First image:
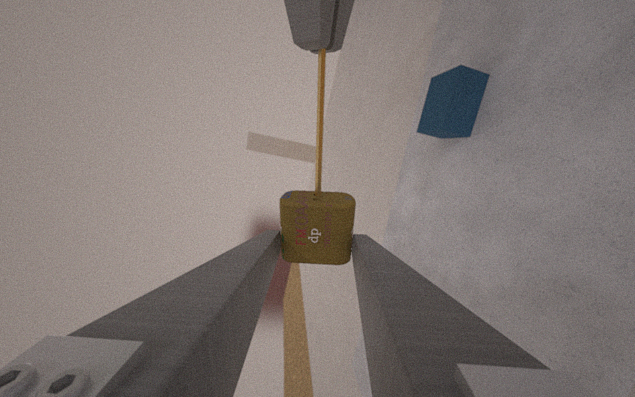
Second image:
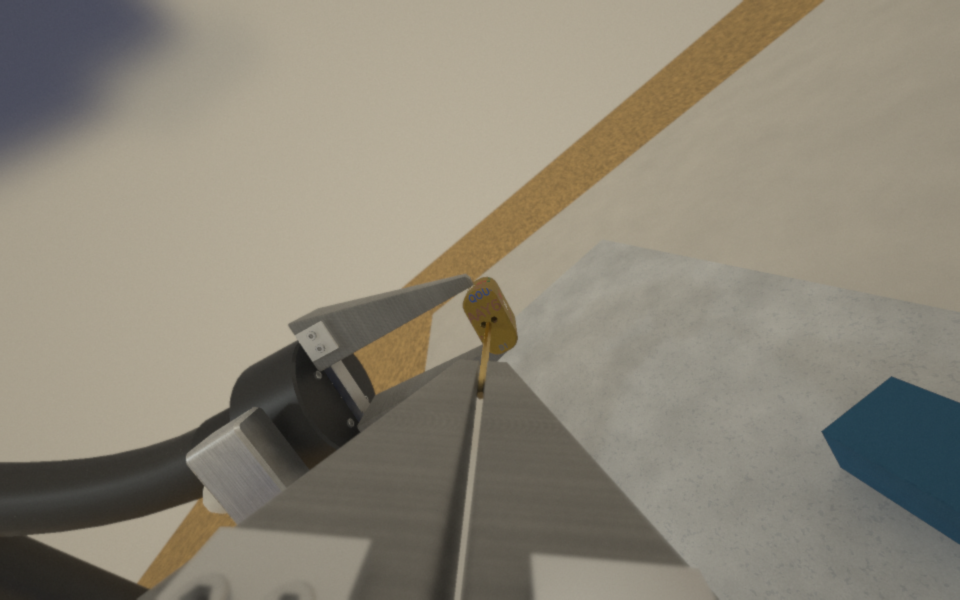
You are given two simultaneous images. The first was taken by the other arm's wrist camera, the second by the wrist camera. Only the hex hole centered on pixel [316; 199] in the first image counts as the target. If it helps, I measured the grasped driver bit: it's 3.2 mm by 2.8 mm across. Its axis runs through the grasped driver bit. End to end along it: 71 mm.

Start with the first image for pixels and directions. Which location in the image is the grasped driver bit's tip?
(318, 195)
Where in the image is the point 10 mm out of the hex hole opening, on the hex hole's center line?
(316, 179)
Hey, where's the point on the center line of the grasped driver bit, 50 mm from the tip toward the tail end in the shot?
(321, 81)
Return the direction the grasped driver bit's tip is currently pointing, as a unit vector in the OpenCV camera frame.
[-0.03, 0.94, 0.35]
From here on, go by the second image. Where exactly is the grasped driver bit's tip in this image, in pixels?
(488, 324)
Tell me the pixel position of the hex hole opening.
(484, 324)
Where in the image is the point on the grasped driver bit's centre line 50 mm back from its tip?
(484, 366)
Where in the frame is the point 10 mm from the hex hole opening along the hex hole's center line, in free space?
(483, 331)
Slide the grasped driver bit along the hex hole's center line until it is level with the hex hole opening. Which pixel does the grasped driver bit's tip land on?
(488, 323)
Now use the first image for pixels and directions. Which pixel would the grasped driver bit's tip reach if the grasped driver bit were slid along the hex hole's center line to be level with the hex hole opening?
(317, 197)
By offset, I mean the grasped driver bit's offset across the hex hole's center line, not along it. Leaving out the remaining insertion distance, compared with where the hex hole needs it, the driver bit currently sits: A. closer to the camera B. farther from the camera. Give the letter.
B
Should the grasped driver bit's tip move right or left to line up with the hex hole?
Left
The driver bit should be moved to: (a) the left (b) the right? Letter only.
a
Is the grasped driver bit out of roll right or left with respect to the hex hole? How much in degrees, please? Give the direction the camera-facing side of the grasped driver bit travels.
Hard to tell from this view: probably between 34 deg left and 5 deg right. A closer look or another angle would help.
